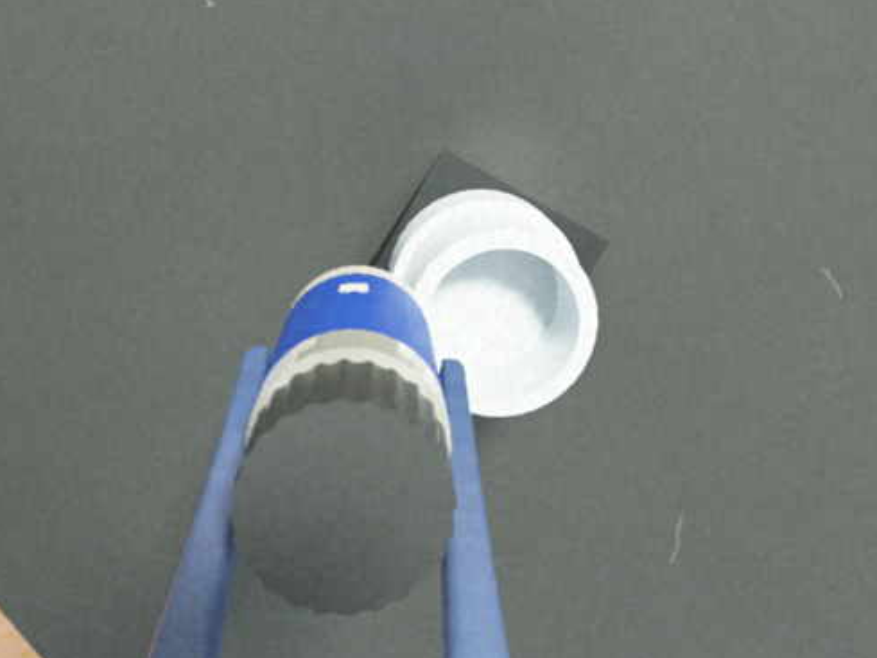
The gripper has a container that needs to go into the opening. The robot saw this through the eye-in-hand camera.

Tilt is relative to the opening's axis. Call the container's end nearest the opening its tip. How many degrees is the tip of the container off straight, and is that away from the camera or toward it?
2.5°, away from the camera
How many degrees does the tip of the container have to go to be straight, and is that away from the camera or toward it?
2.5°, toward the camera
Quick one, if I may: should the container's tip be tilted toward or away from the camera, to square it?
Toward
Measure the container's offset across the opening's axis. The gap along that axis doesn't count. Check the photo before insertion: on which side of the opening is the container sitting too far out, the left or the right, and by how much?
The left, 25 mm
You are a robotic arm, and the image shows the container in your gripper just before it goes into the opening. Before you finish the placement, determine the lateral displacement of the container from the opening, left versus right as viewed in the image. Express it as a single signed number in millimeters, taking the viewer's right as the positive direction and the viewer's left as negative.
-25 mm
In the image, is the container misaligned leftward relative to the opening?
Yes
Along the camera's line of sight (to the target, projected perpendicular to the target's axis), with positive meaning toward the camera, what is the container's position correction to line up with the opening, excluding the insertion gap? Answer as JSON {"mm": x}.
{"mm": -8}
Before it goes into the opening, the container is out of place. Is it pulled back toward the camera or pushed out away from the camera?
Pulled back
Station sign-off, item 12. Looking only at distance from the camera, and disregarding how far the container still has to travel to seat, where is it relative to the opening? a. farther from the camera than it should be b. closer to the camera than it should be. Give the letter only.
b
